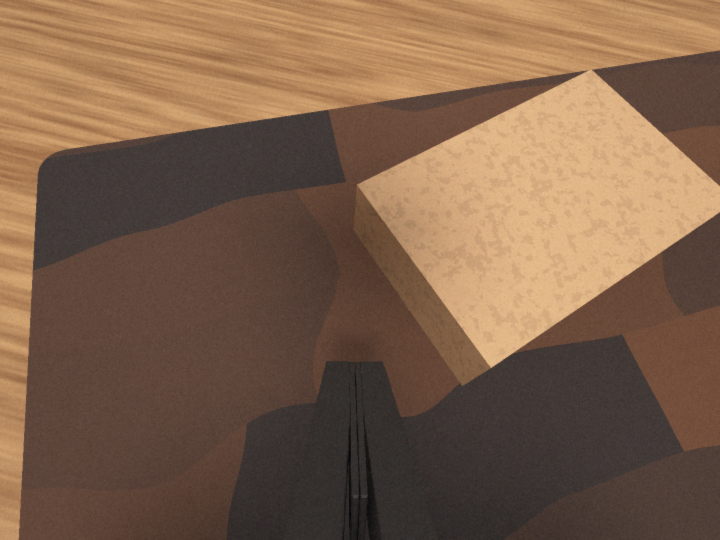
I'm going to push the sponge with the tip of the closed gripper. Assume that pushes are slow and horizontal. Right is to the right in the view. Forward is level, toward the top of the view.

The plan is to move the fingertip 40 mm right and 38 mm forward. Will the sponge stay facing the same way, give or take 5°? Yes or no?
Yes
